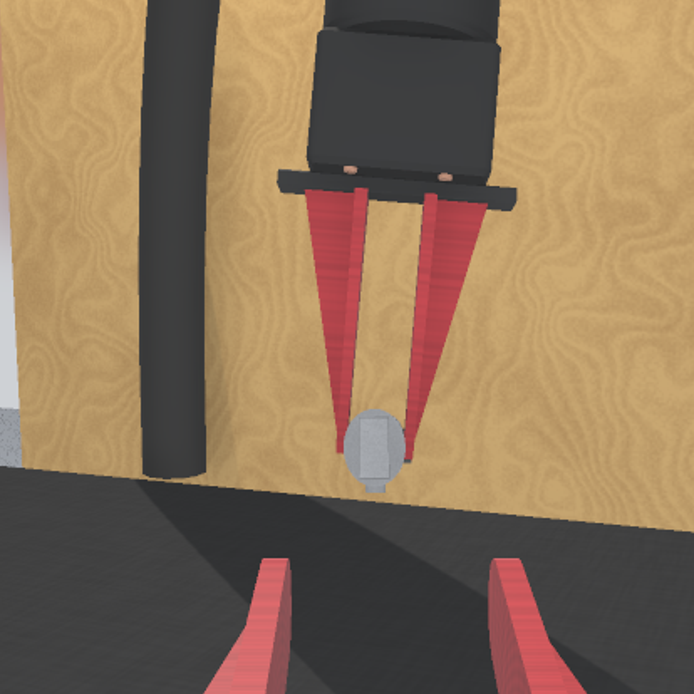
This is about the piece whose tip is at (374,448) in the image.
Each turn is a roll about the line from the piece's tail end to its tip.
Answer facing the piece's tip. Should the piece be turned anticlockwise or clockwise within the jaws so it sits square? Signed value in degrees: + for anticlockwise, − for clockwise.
-5
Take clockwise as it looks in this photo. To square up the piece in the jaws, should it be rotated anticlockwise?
no
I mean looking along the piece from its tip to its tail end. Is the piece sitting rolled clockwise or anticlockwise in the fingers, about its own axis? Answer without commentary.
anticlockwise
